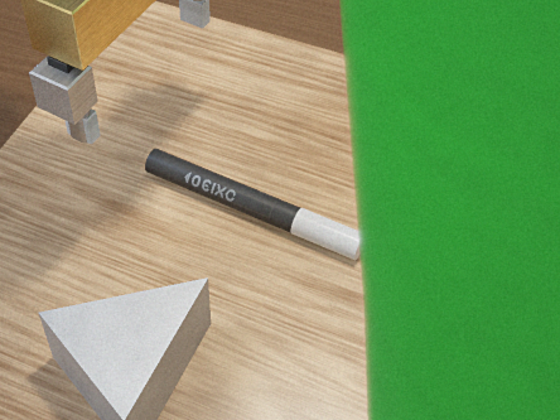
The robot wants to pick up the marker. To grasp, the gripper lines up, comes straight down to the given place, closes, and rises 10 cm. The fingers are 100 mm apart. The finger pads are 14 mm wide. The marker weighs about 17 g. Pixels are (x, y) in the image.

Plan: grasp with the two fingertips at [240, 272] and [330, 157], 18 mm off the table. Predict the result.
The fingers miss it, and close on air.
